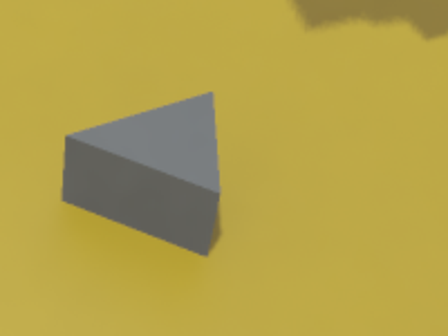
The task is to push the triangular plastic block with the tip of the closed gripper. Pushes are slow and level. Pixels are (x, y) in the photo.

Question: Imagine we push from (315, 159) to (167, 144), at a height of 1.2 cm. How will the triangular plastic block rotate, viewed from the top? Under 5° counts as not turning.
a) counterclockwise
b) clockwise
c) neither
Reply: a

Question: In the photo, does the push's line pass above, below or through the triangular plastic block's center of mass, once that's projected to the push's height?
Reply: Above it

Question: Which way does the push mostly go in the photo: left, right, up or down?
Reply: left
